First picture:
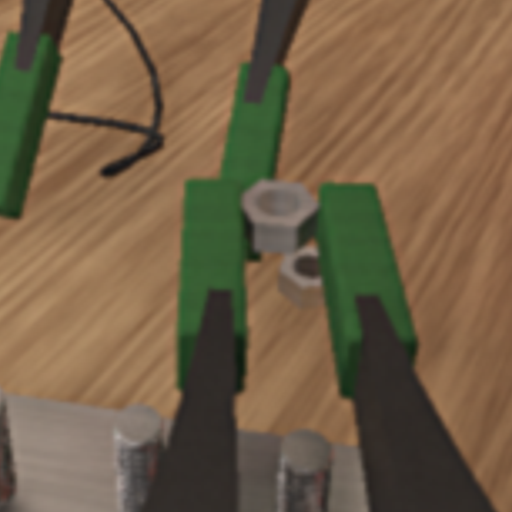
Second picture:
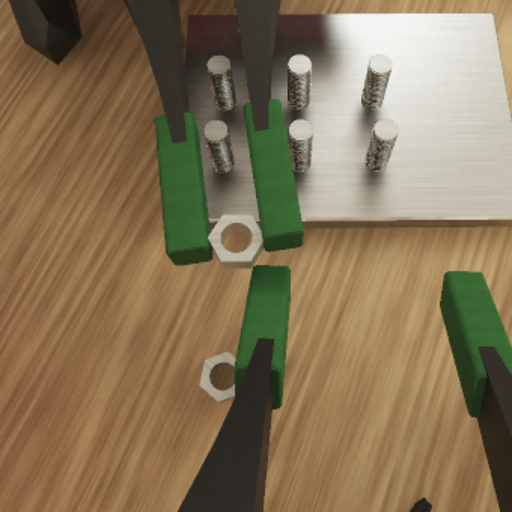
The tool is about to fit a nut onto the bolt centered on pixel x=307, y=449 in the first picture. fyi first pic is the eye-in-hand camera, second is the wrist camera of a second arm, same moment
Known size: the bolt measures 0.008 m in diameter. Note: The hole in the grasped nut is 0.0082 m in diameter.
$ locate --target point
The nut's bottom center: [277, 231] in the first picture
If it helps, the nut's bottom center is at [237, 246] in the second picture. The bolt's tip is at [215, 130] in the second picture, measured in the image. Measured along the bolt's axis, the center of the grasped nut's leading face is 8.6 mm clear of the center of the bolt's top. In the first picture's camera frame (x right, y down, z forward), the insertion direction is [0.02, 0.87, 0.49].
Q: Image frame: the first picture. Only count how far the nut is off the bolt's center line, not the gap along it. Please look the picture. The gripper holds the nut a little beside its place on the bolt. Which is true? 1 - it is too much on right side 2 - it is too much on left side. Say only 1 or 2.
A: 2
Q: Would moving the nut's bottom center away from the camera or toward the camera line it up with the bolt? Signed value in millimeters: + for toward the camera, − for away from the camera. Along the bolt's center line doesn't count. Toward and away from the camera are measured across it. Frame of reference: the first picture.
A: 40.3
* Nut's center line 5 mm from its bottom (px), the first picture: [278, 210]
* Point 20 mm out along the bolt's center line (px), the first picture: [315, 353]
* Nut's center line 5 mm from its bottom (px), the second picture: [236, 240]
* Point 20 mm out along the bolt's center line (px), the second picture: [207, 94]
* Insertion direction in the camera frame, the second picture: [0.00, 0.39, 0.92]
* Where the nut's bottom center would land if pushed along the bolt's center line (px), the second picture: [240, 255]
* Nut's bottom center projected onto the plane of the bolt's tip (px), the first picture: [275, 266]
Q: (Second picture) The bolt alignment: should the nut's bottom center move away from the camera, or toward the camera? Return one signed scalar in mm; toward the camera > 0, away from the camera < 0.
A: -41.0
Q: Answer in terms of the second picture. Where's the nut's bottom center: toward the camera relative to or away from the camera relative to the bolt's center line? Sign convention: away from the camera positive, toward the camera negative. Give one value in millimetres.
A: -41.0
